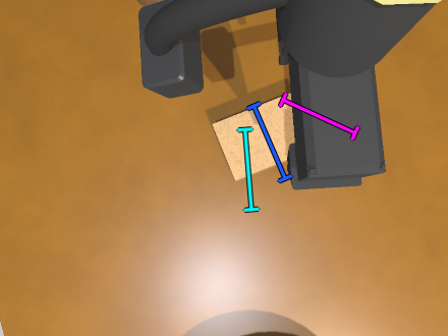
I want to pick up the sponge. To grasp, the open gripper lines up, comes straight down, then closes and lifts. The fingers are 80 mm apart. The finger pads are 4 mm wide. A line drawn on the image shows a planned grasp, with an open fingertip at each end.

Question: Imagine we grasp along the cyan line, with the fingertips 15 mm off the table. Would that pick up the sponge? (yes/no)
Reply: no
